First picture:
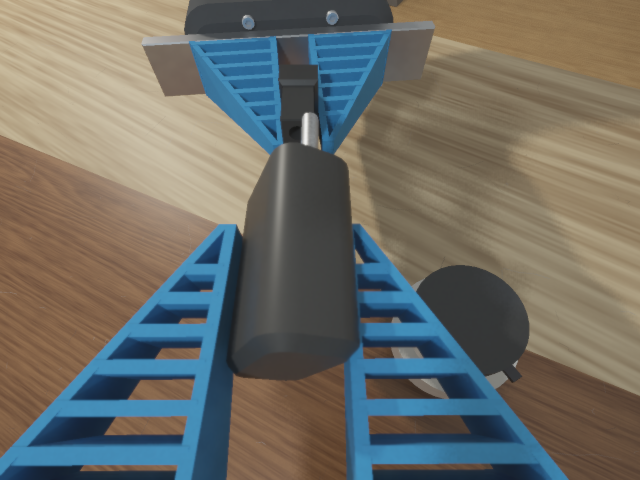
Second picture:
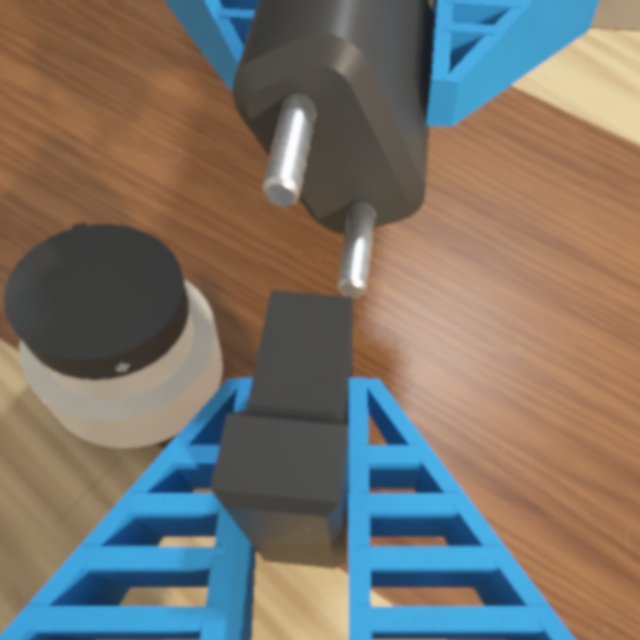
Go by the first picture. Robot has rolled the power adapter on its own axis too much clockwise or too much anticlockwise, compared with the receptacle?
clockwise
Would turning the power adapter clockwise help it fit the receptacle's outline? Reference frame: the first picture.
No.
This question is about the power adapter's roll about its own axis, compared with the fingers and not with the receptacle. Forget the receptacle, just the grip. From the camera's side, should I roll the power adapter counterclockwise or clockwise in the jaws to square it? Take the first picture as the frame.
counterclockwise
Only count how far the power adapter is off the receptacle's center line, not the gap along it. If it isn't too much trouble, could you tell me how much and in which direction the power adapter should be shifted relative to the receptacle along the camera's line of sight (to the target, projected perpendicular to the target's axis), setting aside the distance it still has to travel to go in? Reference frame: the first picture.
13.1 mm away from the camera
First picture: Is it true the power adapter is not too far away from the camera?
Yes
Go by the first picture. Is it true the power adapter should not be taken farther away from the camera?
No
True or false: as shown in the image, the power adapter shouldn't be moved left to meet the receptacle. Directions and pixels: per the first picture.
True
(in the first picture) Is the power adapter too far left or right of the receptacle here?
left
